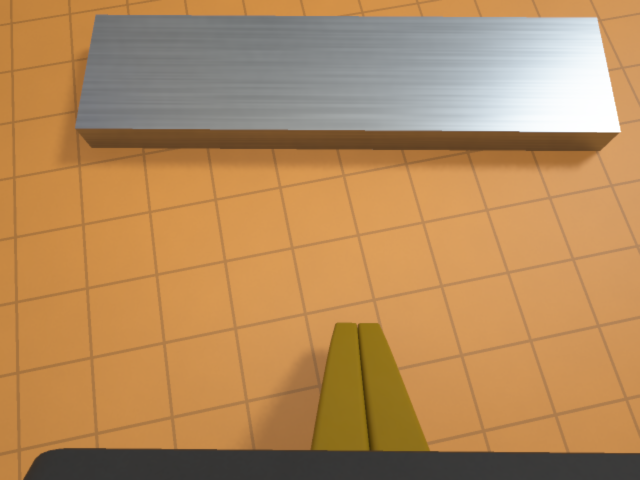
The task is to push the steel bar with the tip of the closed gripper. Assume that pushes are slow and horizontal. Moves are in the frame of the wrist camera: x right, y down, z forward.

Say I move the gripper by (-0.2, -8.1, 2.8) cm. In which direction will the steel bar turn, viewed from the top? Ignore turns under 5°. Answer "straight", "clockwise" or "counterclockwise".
straight

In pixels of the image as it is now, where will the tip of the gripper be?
(345, 75)

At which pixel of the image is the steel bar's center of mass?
(345, 82)
